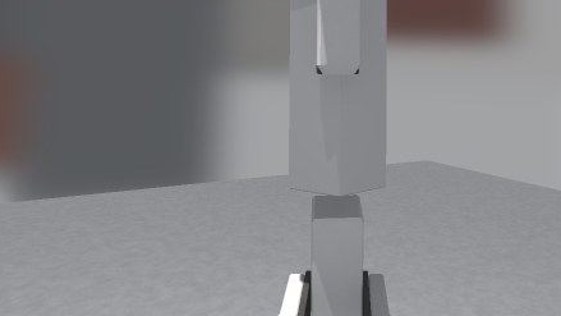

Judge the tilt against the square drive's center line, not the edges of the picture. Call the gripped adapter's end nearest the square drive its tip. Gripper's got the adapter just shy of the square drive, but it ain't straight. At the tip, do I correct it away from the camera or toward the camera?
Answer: Away
